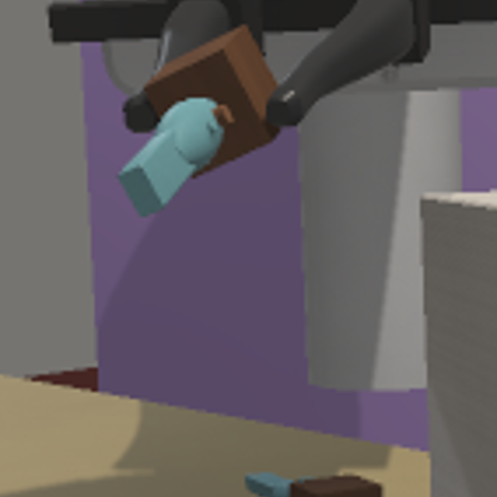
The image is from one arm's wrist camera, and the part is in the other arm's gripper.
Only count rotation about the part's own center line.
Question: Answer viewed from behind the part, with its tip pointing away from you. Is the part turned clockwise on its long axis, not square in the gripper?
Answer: yes
